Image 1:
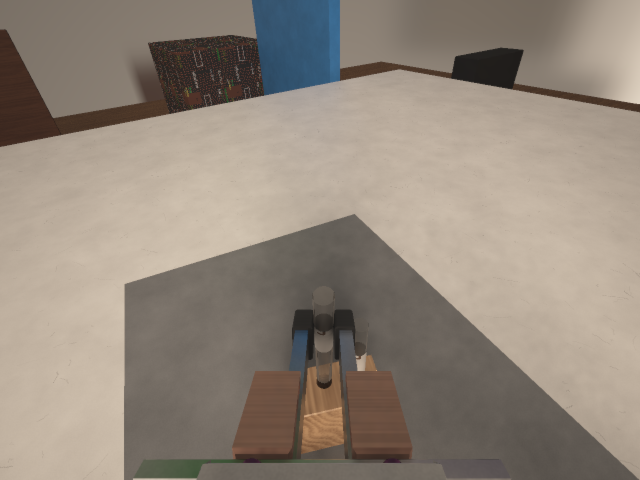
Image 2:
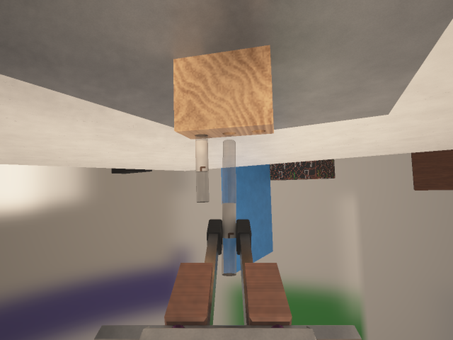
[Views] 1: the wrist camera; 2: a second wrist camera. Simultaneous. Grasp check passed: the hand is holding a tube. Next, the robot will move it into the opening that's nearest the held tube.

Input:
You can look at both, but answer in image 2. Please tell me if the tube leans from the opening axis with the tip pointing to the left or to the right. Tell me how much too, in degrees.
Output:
right, 2°
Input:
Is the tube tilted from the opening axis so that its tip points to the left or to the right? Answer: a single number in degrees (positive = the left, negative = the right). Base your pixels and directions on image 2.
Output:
-2
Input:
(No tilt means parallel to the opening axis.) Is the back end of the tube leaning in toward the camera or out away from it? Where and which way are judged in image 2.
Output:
toward
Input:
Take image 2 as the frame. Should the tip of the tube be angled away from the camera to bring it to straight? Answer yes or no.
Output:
no
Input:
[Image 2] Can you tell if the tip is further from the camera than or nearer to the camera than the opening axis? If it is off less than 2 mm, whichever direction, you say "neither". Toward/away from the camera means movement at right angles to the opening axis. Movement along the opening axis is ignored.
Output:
neither
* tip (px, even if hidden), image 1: (324, 375)
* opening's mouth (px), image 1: (324, 381)
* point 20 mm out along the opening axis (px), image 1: (323, 364)
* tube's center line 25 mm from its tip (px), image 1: (324, 360)
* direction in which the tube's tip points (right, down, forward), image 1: [0.00, 0.68, 0.73]
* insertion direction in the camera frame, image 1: [0.03, 0.80, 0.60]
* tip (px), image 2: (229, 141)
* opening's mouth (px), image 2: (229, 133)
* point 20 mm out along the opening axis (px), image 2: (230, 159)
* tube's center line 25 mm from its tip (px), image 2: (229, 173)
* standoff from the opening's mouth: 6 mm
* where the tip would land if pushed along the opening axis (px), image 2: (229, 133)
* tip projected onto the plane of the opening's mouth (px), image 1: (324, 381)
